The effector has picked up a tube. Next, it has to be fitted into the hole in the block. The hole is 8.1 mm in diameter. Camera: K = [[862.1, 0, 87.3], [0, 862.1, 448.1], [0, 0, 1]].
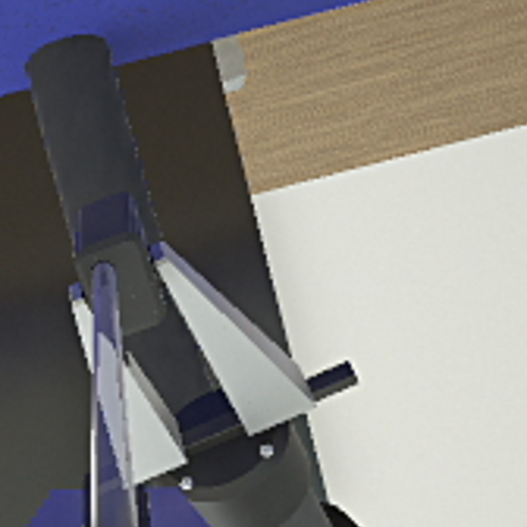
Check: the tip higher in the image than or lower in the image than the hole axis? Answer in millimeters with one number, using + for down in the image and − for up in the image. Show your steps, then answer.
Tip at (103, 273), hole at (103, 273)
Gap along the axis ≈ 0.1 mm
Pushed straight in, it lands at (103, 273)
Its miss has a component of 0.0 px up in the image
Scale that way ≈ 3.15 px/mm
Offset = 0.0 / 3.15 = 0.0 mm
So: 0.0
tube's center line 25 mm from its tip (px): (104, 296)
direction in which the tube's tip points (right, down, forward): [0.01, -0.44, 0.90]
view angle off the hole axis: 15°
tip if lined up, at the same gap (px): (103, 273)
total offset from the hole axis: 0.0 mm
